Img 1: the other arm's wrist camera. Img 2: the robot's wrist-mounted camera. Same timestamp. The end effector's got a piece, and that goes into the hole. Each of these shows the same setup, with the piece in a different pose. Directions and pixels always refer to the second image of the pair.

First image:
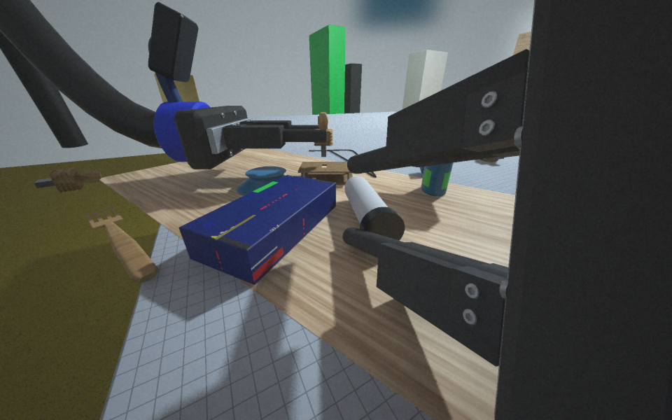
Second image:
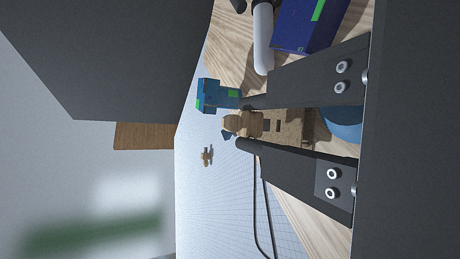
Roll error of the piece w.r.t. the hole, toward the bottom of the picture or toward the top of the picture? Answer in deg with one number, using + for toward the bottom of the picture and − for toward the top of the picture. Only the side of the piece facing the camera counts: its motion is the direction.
0.0
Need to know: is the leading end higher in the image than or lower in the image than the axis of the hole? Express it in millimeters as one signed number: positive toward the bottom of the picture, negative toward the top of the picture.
0
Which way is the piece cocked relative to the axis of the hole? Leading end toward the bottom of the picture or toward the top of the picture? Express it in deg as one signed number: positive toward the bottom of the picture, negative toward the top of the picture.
0.0
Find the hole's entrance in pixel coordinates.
[278, 125]

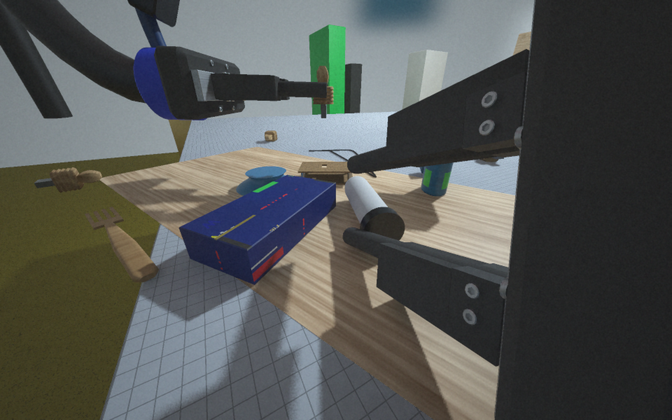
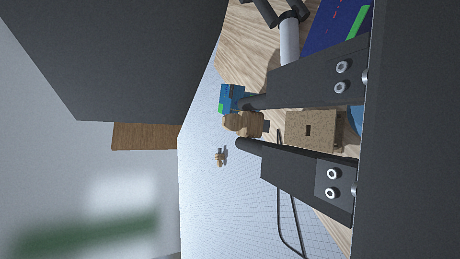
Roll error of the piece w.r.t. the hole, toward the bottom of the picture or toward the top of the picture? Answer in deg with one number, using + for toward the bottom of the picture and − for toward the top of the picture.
0.0
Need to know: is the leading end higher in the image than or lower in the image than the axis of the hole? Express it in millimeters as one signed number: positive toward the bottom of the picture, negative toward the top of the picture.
-2
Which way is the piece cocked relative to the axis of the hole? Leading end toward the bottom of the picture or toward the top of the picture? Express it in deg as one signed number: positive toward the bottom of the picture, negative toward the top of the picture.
3.0
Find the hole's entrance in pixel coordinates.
[308, 130]
